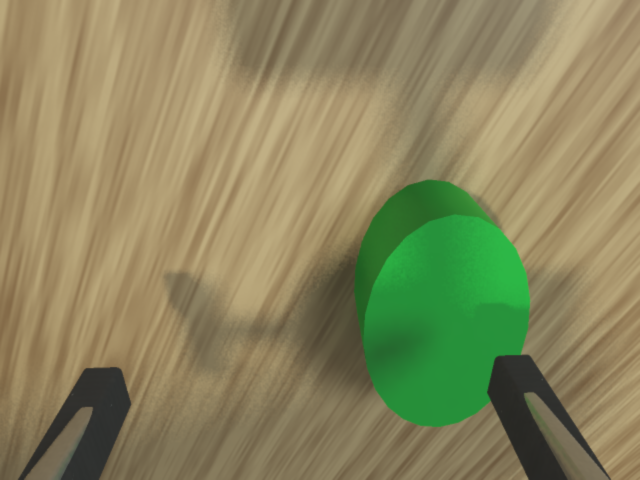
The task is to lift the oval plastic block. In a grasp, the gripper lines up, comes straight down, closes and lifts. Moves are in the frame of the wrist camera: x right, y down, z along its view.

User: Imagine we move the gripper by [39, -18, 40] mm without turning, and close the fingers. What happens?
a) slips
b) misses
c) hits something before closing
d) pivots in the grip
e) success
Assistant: e

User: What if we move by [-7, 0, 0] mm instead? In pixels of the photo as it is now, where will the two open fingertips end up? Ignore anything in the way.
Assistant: [99, 386] and [462, 374]

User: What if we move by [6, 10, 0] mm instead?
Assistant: [152, 427] and [514, 414]
